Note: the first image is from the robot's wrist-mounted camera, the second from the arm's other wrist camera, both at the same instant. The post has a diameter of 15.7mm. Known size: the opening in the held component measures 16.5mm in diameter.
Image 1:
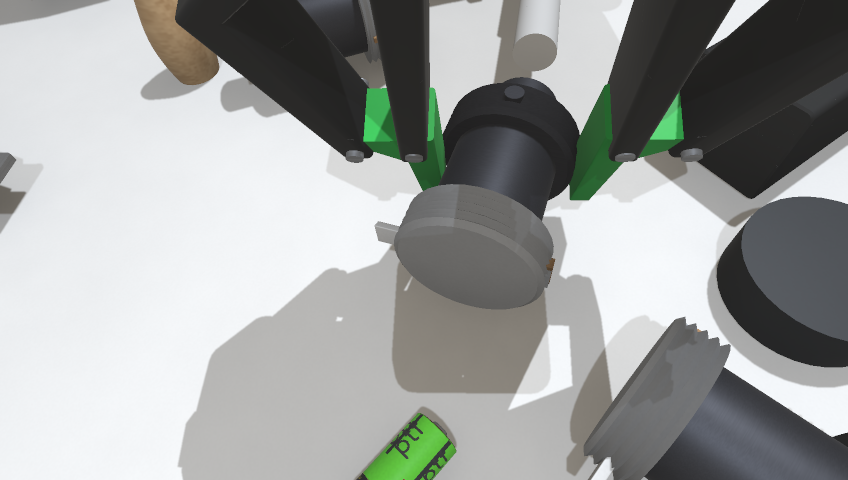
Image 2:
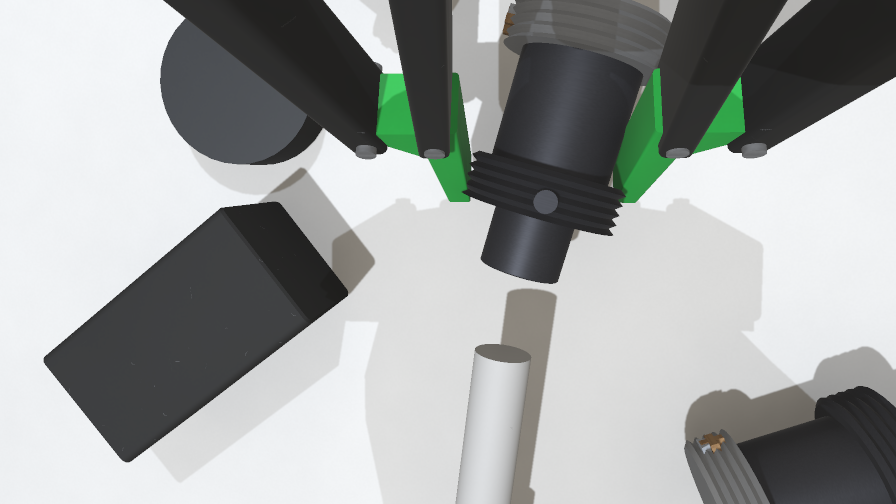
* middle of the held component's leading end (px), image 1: (524,104)
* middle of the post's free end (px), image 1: (534,53)
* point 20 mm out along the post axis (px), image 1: (530,90)
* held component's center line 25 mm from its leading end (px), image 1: (506,155)
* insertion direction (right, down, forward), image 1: [0.18, -0.83, 0.53]
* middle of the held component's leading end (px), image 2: (518,270)
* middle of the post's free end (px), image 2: (503,353)
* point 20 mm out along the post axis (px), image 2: (512,282)
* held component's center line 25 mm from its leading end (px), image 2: (545,182)
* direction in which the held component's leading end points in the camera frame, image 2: [-0.26, 0.95, 0.17]
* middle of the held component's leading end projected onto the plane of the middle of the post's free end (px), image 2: (508,349)
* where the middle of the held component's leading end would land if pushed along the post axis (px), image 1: (529,61)
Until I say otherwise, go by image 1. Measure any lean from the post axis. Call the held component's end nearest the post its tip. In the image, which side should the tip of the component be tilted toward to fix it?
Left
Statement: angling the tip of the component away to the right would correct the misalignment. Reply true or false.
false
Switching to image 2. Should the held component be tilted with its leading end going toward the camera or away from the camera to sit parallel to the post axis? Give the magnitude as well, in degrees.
toward, 1°
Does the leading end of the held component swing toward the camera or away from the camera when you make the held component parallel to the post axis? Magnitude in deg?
toward, 1°
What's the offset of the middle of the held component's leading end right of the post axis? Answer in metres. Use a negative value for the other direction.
+0.0013
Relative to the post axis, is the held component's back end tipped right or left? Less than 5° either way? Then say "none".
right
